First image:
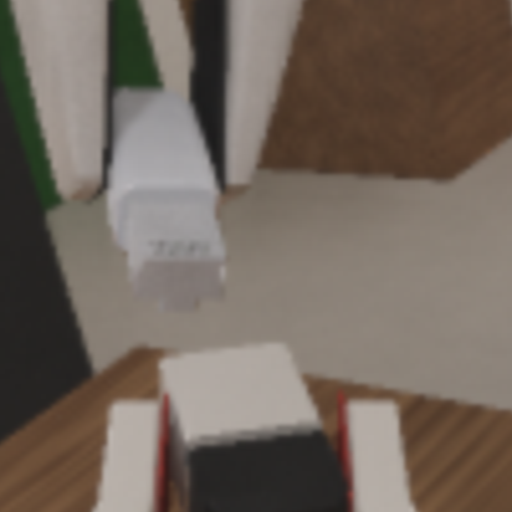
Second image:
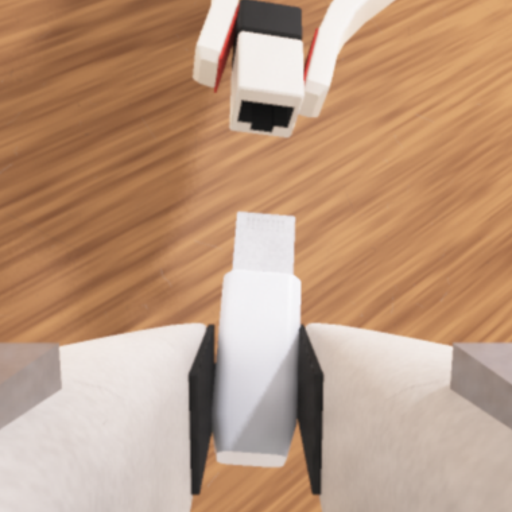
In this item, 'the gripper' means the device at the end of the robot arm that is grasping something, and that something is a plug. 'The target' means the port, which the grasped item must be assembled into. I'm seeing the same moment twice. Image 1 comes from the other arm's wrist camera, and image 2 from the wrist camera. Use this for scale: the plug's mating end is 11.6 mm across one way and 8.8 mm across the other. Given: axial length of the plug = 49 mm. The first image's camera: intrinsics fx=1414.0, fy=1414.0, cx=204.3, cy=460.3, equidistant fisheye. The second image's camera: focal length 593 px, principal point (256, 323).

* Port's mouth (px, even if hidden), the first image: (224, 399)
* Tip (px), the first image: (180, 278)
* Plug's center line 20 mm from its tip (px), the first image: (163, 203)
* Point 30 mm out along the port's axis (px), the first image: (179, 273)
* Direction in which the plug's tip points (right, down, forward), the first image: [0.14, 0.64, -0.75]
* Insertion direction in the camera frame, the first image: [0.19, 0.59, -0.79]
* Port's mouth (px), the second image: (265, 114)
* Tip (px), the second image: (265, 223)
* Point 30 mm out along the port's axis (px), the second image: (264, 230)
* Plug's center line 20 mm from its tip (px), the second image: (259, 308)
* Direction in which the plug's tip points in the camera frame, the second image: [0.06, -0.90, 0.44]
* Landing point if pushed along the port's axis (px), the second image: (265, 114)
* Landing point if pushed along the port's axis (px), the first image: (224, 398)
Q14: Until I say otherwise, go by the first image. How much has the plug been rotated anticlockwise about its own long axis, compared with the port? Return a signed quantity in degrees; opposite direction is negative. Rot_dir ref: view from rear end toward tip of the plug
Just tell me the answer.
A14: 6
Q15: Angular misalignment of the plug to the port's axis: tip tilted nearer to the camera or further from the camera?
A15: Further
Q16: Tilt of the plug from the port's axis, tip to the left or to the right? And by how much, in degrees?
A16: 4° left
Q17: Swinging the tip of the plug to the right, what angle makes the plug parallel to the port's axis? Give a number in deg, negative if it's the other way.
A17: 4
